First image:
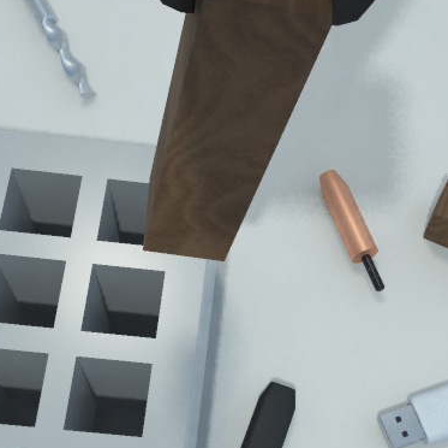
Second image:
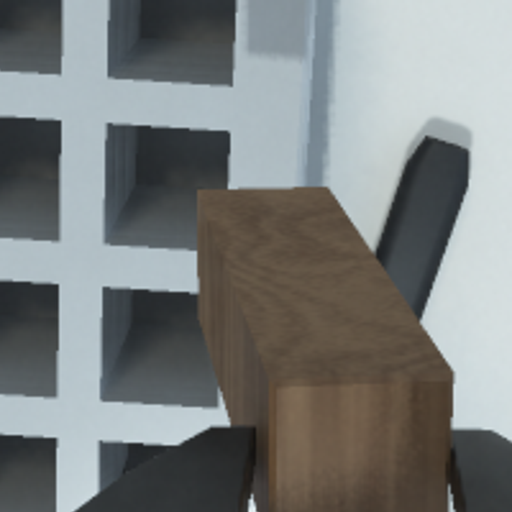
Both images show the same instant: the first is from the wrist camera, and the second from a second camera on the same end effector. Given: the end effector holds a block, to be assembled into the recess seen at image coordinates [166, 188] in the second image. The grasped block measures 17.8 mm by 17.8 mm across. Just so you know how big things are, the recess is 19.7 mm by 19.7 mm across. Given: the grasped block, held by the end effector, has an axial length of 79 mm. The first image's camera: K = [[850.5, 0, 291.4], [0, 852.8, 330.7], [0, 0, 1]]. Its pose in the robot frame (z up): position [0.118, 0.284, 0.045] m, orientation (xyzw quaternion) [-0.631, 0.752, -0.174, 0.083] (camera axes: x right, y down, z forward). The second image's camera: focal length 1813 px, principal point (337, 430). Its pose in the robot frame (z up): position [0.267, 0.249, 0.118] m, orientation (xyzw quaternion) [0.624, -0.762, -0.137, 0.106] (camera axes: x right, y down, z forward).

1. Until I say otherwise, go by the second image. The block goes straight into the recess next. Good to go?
Not yet. Tilt the block's rear end 10° to the left, pivoting on its tip. Roll it 3° clockwise, as seen from its rear end. Move the block 17.4 mm to the left and 1.0 mm toward the bottom of the picture. Then slide it straight in.

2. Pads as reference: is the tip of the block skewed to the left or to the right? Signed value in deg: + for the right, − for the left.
-10
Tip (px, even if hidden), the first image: (186, 221)
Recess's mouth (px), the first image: (123, 300)
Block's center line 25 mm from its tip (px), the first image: (205, 162)
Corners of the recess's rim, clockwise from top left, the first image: (92, 263), (165, 271), (155, 338), (80, 331)
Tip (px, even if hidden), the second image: (262, 251)
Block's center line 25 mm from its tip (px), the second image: (286, 303)
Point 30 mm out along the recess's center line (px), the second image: (145, 233)
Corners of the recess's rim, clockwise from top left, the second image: (105, 123), (230, 131), (225, 252), (103, 244)
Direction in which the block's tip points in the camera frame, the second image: [-0.16, -0.35, 0.92]
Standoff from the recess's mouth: 43.7 mm
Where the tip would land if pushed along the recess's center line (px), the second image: (275, 182)
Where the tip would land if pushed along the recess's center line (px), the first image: (189, 300)
